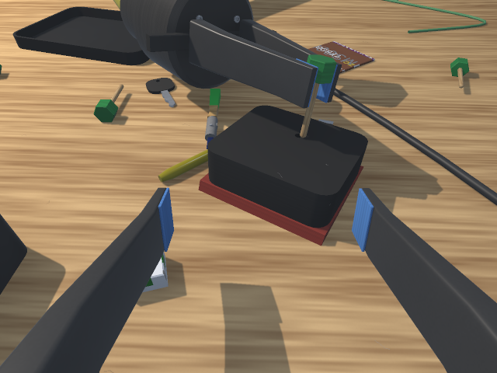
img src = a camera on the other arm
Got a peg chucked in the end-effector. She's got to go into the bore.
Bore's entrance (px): (298, 135)
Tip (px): (302, 137)
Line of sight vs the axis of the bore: 59°
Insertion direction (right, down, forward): [-0.05, 0.77, 0.64]
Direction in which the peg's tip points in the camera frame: [-0.14, 0.81, 0.58]
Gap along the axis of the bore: 0 mm
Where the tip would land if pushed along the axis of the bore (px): (302, 137)
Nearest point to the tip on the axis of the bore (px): (298, 135)
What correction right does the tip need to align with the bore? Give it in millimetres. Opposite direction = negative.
-3
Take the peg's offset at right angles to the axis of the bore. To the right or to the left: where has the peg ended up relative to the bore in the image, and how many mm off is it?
To the right, 3 mm
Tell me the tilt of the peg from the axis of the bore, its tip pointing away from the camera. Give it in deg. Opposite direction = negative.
-5
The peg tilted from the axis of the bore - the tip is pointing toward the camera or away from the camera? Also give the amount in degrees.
5° toward
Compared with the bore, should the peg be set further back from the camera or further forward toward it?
Further back
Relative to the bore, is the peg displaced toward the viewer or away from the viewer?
Toward the viewer
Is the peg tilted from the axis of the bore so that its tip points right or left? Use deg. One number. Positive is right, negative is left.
-4
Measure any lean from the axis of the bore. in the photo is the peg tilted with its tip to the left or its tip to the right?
left
